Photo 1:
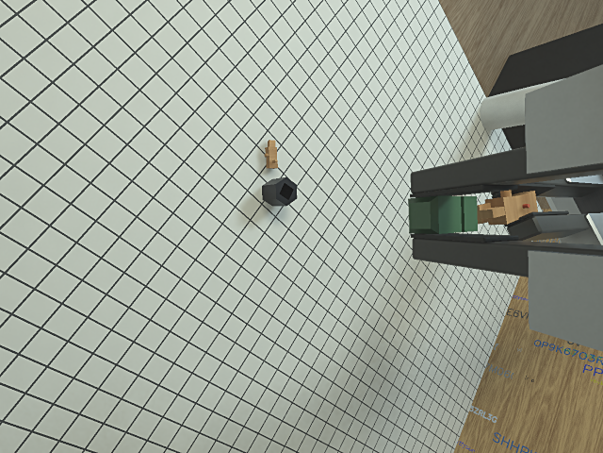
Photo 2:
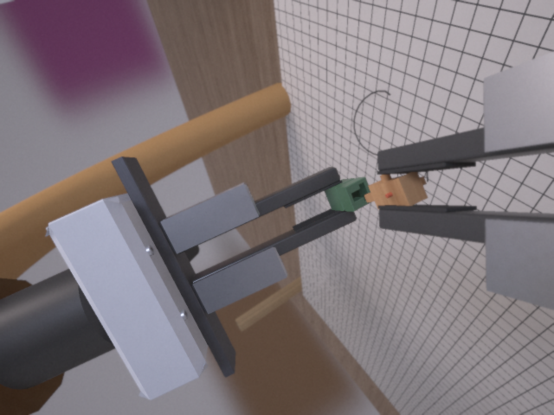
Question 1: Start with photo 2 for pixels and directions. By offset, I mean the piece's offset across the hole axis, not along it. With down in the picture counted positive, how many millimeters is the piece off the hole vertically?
1 mm

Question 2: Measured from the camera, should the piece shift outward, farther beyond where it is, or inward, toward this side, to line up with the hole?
Outward

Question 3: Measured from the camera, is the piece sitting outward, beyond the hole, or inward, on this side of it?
Inward

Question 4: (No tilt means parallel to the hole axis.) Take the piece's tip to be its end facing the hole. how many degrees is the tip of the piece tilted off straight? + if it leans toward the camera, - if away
-7°

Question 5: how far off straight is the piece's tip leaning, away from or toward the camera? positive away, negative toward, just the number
+7°

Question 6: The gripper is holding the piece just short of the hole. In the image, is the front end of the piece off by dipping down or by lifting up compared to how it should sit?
down

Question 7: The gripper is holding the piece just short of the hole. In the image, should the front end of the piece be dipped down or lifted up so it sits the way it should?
up
